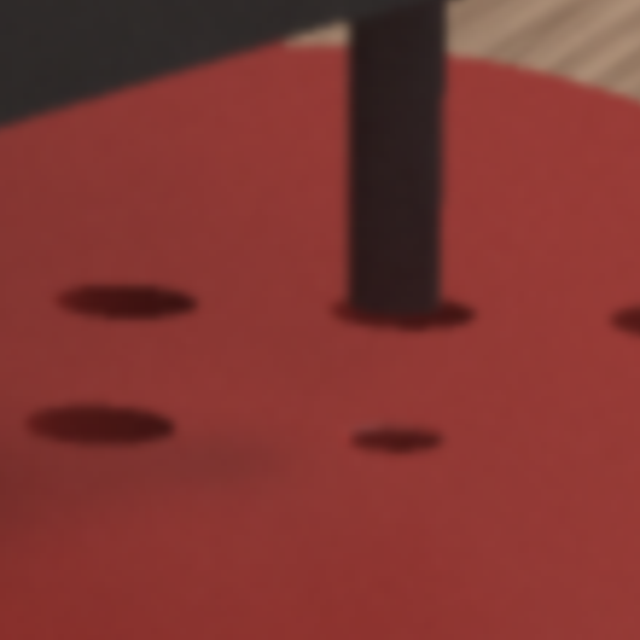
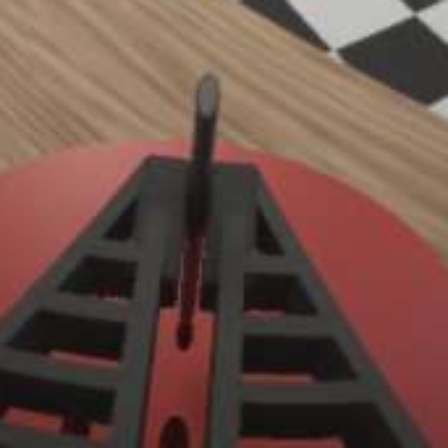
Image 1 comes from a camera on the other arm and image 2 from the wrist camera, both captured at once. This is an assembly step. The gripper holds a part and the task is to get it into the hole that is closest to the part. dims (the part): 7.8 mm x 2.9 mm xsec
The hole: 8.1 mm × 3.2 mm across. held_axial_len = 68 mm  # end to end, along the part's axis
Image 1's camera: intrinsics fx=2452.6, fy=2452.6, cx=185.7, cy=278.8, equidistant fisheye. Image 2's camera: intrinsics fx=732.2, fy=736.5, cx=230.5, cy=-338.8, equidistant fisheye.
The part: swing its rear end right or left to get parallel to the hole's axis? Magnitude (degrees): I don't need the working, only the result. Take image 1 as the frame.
0 degrees
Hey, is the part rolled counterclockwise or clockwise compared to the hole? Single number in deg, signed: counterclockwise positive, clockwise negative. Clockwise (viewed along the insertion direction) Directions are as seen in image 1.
0
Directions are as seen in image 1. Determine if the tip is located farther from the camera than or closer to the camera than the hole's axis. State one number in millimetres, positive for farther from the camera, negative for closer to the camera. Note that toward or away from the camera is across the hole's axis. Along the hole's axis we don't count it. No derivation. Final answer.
0
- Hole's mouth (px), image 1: (393, 437)
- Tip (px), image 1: (393, 307)
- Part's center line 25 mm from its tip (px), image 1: (397, 56)
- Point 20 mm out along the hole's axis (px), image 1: (395, 255)
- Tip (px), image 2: (187, 308)
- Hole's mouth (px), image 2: (184, 333)
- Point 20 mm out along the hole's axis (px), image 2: (188, 297)
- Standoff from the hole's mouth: 14 mm
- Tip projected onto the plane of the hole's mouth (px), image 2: (184, 333)
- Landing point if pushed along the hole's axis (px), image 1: (392, 437)
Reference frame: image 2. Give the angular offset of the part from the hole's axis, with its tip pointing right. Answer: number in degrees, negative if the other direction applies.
0
